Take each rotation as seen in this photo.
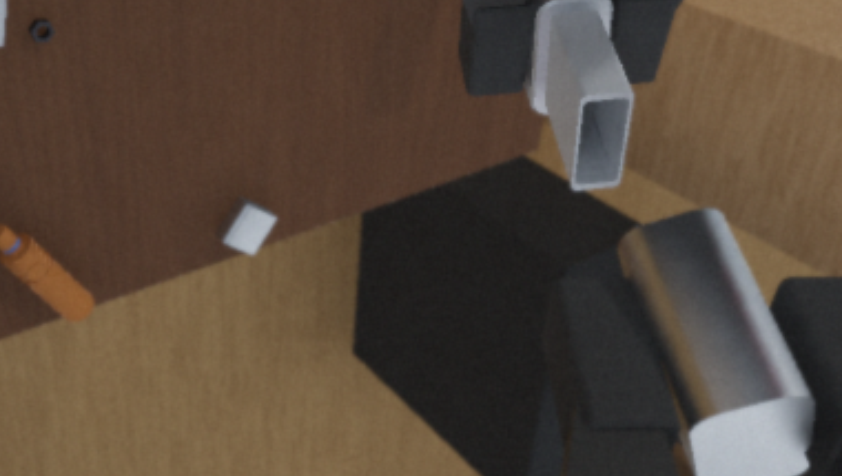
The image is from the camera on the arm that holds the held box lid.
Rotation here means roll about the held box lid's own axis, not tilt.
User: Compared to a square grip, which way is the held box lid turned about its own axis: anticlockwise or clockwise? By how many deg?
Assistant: anticlockwise, 19.0 degrees
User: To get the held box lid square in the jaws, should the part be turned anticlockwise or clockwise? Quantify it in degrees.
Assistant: clockwise, 19.0 degrees
